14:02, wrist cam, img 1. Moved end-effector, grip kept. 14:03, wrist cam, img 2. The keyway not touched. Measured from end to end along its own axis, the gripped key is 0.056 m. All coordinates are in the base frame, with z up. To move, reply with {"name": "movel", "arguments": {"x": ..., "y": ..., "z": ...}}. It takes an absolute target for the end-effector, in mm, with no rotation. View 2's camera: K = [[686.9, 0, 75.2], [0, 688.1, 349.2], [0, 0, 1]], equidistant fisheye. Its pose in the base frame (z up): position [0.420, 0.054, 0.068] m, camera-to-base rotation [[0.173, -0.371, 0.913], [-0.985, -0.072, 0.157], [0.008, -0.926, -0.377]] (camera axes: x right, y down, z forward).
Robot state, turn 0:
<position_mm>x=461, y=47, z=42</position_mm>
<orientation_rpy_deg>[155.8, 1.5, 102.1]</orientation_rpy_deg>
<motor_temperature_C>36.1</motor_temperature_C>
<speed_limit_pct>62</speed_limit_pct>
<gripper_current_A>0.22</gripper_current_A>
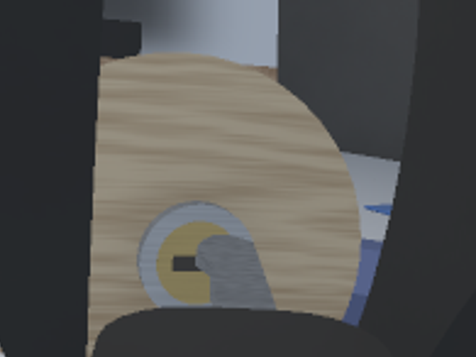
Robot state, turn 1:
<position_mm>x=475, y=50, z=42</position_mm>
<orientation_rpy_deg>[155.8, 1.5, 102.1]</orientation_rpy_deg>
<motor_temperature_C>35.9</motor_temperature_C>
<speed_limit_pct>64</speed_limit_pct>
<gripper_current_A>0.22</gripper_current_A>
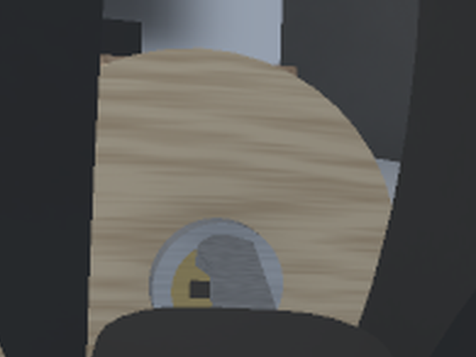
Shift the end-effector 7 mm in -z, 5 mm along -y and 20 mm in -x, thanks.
{"name": "movel", "arguments": {"x": 455, "y": 45, "z": 35}}
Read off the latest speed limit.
64%
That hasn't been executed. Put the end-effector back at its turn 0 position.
{"name": "movel", "arguments": {"x": 461, "y": 47, "z": 42}}
